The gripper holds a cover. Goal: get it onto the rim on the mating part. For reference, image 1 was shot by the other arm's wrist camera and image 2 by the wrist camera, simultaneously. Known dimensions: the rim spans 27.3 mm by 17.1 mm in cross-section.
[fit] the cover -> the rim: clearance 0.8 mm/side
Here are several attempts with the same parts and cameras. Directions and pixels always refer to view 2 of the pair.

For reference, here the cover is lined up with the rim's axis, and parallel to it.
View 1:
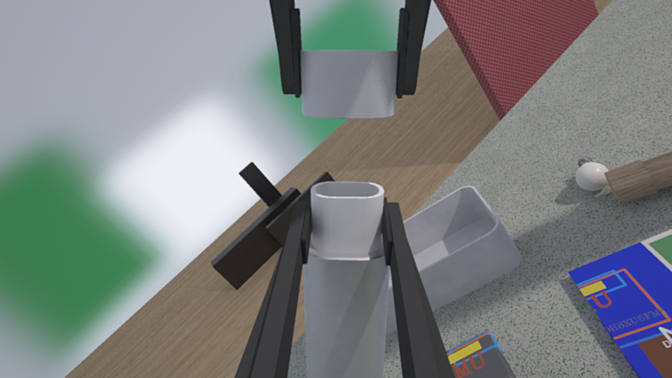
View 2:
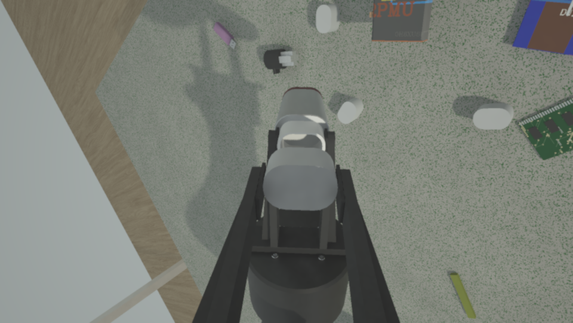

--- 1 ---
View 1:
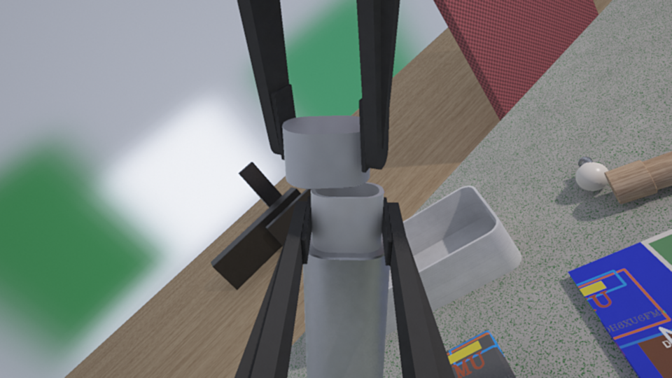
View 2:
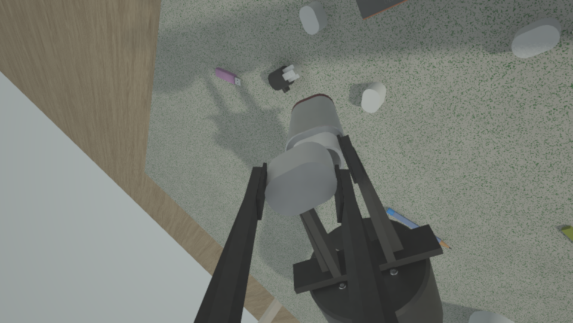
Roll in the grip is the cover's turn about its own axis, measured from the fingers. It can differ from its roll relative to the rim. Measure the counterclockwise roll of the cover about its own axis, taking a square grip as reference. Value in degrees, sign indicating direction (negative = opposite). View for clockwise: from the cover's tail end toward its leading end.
31
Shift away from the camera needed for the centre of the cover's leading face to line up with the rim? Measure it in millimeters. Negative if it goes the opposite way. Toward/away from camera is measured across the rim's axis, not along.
1.2
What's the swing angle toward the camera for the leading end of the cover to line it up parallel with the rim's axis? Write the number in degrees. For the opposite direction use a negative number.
-5
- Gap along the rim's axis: 3.8 mm

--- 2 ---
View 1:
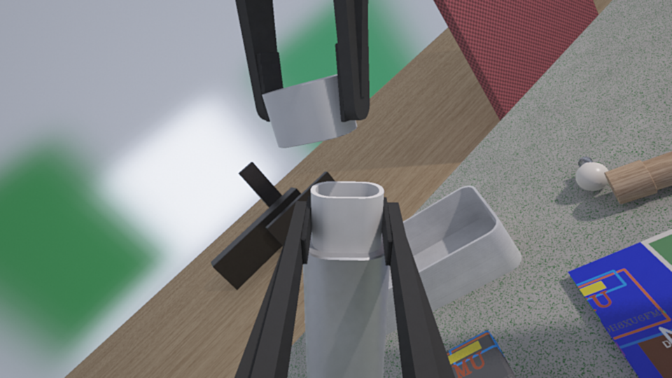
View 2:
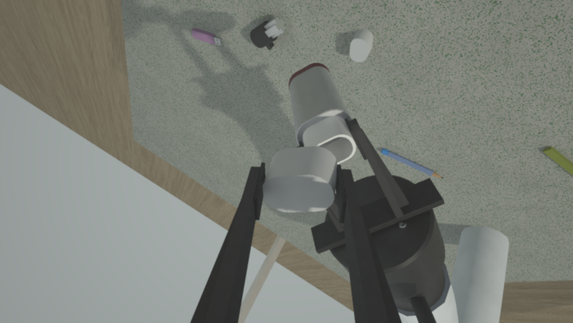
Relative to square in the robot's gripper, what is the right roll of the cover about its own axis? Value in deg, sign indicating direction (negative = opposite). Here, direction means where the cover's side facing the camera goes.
-14
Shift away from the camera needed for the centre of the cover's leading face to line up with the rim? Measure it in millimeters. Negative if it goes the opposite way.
8.3
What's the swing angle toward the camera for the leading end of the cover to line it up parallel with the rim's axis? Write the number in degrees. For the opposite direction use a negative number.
-2
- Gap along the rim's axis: 17.3 mm

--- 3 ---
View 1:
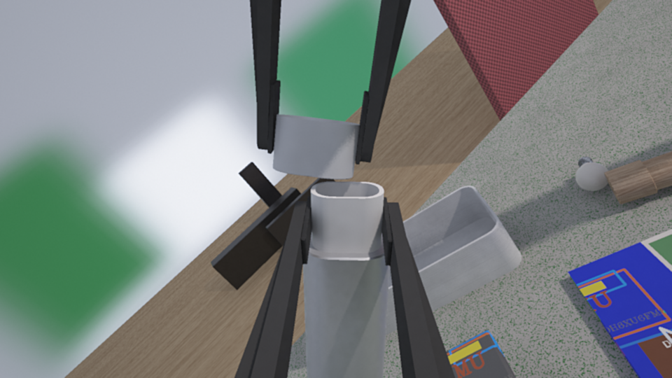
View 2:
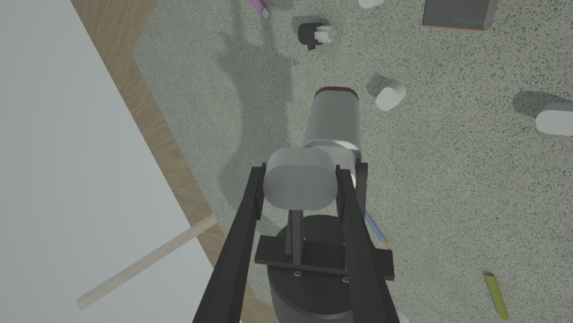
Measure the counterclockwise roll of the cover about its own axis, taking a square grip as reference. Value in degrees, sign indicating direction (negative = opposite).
0
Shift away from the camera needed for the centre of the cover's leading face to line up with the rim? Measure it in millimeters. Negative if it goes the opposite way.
8.4
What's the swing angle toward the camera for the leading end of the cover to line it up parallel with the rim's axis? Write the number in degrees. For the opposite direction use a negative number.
9
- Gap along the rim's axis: 3.7 mm

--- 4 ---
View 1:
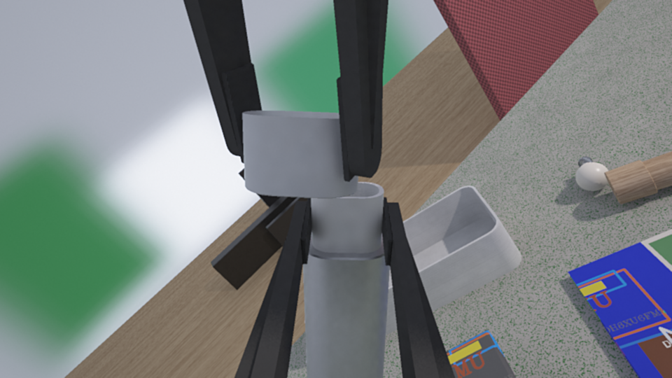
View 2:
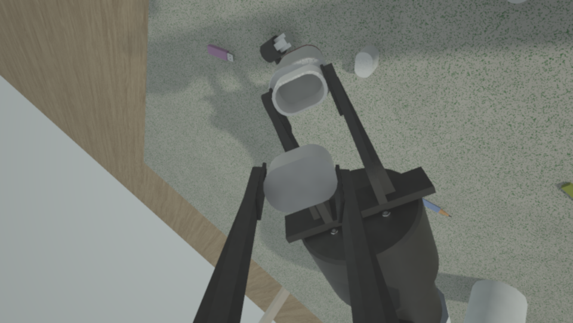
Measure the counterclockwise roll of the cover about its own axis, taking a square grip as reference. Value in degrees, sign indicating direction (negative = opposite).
23
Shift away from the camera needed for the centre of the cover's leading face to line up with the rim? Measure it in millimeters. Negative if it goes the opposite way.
-34.0
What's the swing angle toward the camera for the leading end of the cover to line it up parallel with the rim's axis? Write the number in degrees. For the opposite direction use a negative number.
6
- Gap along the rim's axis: 12.8 mm
